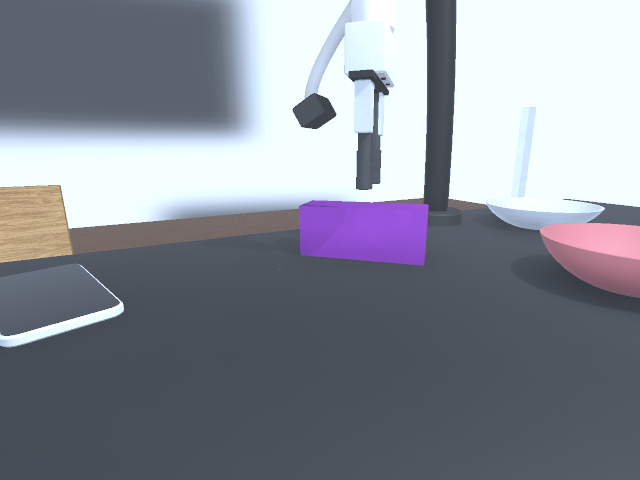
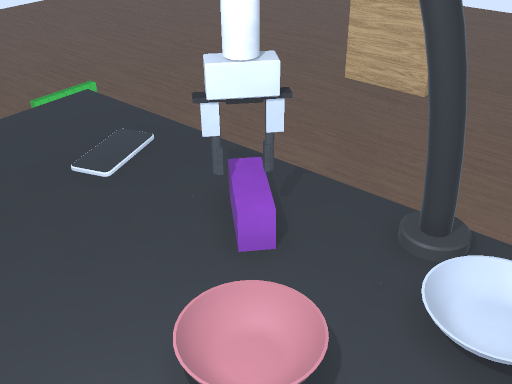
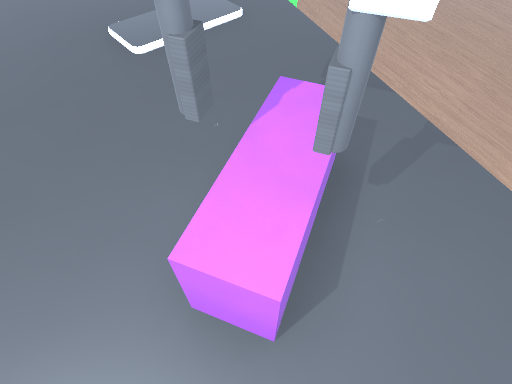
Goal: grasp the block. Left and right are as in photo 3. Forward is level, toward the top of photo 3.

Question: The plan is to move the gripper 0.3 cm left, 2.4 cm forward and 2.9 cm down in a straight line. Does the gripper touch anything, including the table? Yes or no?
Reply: Yes
